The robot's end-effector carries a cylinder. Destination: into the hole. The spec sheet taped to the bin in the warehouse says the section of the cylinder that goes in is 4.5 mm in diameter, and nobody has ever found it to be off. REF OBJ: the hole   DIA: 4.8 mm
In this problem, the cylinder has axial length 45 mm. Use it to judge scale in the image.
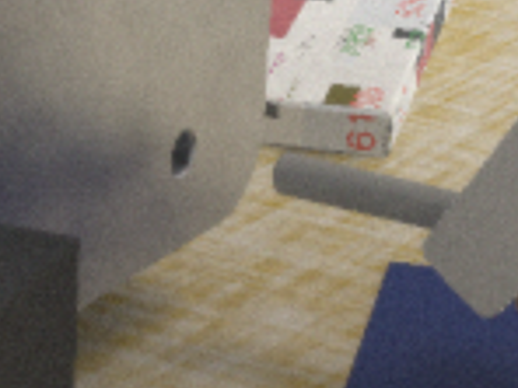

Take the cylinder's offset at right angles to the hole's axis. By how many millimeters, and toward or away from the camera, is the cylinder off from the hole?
6.5 mm away from the camera.
